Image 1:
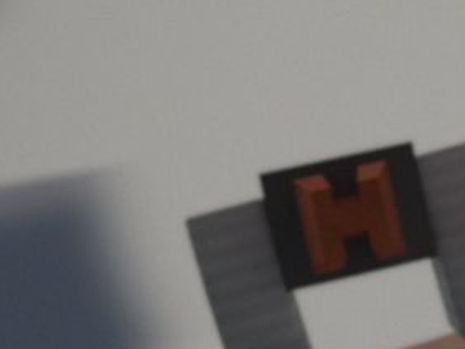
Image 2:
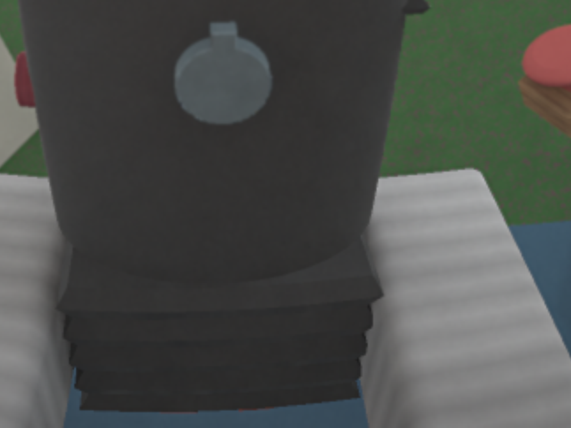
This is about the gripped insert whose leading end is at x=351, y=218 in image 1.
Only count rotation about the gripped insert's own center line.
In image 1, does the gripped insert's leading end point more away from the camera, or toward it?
toward
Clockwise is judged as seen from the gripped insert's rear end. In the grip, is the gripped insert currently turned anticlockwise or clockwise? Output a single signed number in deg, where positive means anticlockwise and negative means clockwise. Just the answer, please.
2.9
